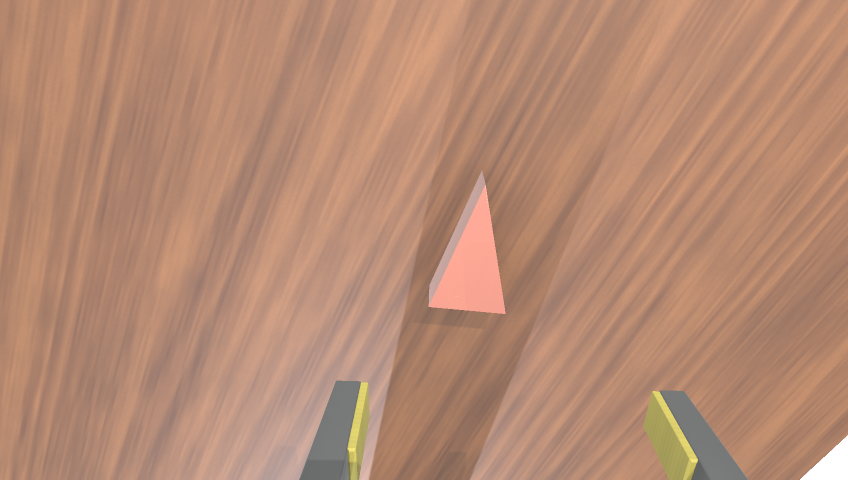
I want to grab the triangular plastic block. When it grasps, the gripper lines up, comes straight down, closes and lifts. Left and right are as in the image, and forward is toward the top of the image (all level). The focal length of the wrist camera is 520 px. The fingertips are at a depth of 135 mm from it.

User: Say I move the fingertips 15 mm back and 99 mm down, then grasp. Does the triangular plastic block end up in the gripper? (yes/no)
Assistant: no

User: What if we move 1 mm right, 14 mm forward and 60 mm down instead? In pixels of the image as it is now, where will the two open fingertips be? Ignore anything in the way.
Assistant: (390, 251) and (595, 256)

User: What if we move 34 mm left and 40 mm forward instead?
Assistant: (213, 263) and (525, 271)
